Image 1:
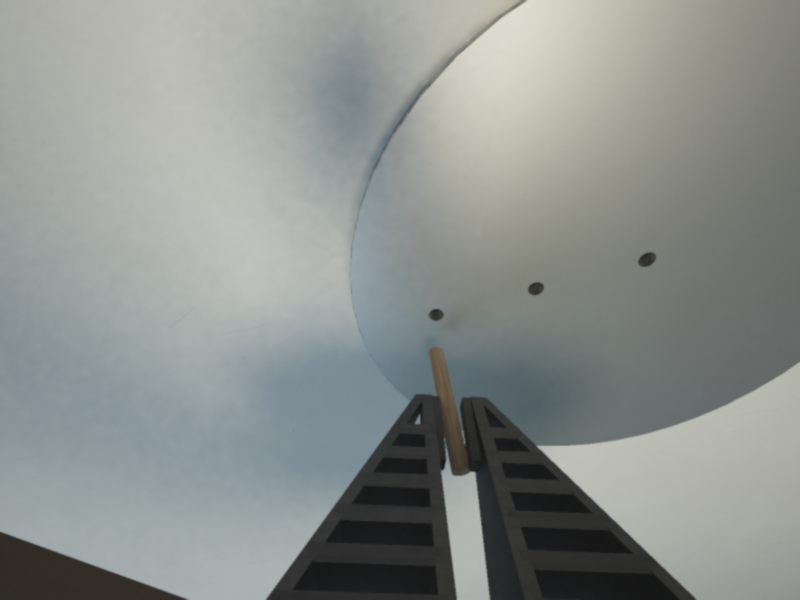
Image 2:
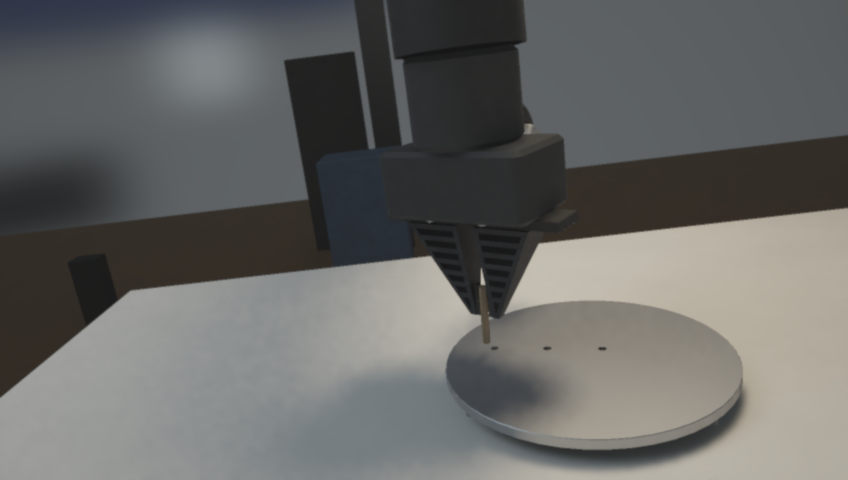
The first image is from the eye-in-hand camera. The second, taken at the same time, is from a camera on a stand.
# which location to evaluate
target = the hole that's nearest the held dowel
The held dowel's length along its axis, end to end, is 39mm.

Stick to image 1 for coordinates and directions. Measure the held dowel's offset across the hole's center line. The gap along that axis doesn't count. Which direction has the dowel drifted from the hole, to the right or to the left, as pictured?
It has drifted to the left.
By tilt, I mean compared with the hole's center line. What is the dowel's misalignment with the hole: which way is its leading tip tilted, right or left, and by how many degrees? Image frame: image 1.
Left, 4.8 degrees
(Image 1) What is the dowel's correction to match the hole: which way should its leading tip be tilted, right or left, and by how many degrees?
Right, 4.8 degrees
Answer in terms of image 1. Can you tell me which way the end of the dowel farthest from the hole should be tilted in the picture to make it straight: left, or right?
Left
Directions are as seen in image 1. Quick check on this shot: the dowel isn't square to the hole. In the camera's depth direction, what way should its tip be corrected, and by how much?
Away from the camera, 7.5°
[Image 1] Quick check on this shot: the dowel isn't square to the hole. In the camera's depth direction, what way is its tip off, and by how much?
Toward the camera, 7.5°
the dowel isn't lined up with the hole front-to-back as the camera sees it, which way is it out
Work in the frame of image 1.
back, away from the camera
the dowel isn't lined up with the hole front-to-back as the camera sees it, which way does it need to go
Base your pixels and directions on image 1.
forward, toward the camera
